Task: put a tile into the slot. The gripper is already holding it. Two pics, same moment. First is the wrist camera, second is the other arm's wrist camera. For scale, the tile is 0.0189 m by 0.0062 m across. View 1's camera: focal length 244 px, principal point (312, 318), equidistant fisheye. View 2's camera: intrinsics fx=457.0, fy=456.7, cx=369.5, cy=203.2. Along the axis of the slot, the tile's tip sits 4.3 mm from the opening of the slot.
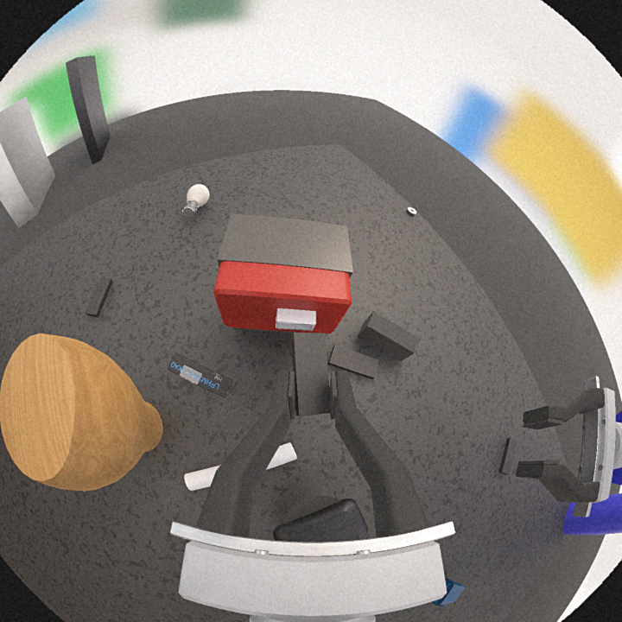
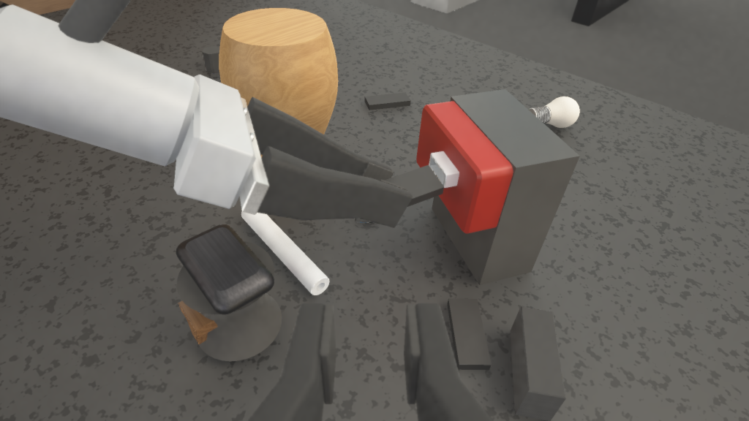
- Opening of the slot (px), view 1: (295, 326)
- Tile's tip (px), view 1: (307, 334)
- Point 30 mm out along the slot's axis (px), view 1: (294, 376)
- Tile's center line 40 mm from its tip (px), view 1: (313, 402)
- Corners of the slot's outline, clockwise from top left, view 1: (279, 322), (312, 325), (310, 329), (278, 327)
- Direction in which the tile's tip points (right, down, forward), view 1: [-0.08, -0.95, 0.32]
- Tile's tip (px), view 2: (435, 179)
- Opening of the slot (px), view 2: (437, 170)
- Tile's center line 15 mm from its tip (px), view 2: (413, 187)
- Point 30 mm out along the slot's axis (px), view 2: (390, 178)
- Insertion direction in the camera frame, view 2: [0.95, -0.18, 0.25]
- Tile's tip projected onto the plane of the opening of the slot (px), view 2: (442, 177)
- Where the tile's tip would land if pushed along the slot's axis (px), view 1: (307, 327)

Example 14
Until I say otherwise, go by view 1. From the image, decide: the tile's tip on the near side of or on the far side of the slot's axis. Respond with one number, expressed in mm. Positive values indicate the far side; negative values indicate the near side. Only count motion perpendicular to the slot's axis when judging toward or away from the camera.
+1.0

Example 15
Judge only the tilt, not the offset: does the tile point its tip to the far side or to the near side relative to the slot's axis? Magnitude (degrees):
Near side, 8°

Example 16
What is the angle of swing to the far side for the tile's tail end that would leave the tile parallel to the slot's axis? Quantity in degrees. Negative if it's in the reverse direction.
-8

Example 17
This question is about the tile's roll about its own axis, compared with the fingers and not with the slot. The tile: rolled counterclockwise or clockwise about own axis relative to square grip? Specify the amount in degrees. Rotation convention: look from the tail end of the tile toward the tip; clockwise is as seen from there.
Clockwise, 20°

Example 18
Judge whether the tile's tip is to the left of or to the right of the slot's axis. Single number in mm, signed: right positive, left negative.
+7.5

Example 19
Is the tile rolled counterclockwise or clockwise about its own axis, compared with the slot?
Clockwise
